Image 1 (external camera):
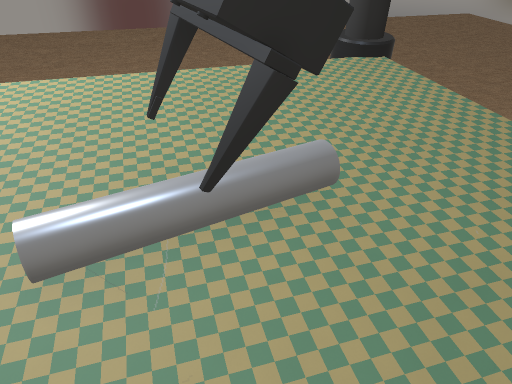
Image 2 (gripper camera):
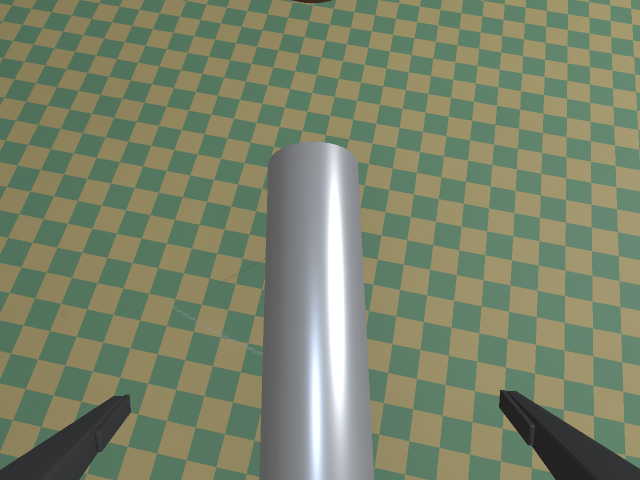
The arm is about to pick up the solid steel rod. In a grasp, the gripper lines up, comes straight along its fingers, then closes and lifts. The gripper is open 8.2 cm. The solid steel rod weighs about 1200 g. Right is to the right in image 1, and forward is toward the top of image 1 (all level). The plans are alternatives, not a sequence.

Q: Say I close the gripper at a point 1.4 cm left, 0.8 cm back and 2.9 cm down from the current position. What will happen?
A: It slips out of the fingers as they lift.

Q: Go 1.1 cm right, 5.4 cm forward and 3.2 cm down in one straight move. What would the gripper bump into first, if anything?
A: The solid steel rod
